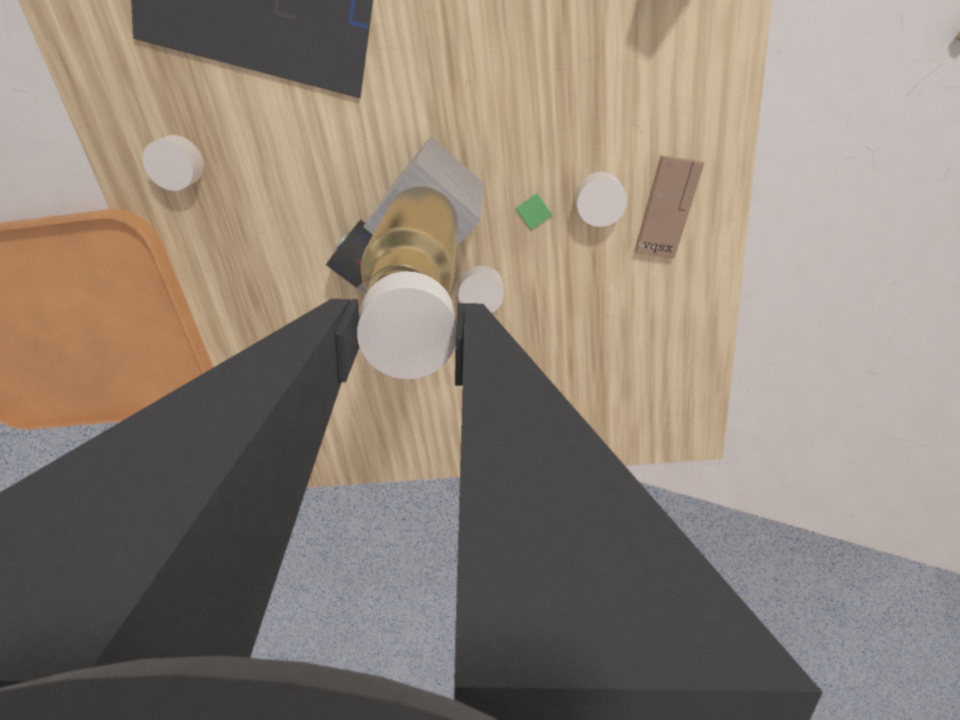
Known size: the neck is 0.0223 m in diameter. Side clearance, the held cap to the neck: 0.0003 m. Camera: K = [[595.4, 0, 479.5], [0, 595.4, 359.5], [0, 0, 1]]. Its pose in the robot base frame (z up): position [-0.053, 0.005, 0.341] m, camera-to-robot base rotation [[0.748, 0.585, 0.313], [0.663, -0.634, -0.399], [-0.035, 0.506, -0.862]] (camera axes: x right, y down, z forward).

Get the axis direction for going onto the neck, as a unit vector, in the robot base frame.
[0.00, -0.07, -1.00]
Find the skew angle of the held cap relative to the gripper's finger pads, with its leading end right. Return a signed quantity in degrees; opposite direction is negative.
-5
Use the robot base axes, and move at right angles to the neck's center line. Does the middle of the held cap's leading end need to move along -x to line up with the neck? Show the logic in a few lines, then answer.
Move right ≈ -3.7 mm, along [0.91, 0.41, -0.03]
Move farther from the camera ≈ 4.7 mm, along [0.42, -0.91, 0.06]
x: -3.7 × 0.91 + 4.7 × 0.42 = -1.4 mm
=> Yes
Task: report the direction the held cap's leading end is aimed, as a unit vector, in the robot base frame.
[-0.06, -0.14, -0.99]
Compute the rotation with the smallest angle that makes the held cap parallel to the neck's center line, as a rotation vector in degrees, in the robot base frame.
[4, -3, 0]
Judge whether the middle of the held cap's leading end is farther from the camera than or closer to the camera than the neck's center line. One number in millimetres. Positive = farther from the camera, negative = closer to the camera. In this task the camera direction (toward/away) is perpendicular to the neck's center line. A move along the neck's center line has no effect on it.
-4.7
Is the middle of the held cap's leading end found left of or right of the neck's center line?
Right
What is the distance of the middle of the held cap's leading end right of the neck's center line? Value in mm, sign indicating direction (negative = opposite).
3.7
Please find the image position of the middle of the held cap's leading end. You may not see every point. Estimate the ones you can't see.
(407, 315)
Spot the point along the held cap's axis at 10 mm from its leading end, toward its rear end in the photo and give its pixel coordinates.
(407, 329)
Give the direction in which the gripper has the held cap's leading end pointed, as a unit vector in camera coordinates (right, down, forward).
[-0.11, -0.44, 0.89]
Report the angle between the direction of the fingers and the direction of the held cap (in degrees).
5°
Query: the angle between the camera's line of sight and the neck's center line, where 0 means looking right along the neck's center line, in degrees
22°
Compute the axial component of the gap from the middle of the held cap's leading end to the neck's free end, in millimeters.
24.0 mm
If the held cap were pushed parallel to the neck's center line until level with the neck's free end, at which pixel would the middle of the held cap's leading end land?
(414, 286)
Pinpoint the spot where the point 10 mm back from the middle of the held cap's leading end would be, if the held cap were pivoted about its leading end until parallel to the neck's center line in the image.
(404, 330)
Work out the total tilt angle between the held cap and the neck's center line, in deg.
5°
